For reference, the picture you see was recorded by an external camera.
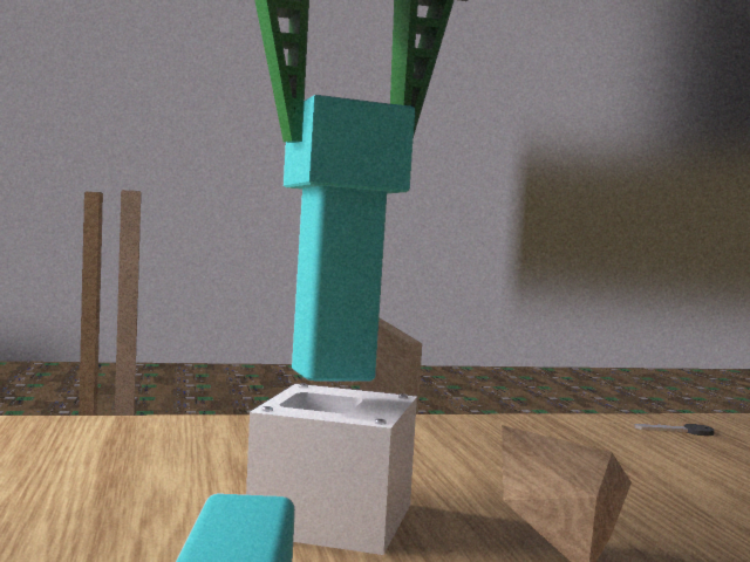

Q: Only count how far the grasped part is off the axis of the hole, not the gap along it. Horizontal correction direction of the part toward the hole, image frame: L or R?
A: L
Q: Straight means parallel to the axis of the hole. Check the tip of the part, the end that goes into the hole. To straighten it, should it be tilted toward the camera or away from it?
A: Away from it
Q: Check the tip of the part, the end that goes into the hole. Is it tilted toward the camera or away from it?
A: Toward the camera
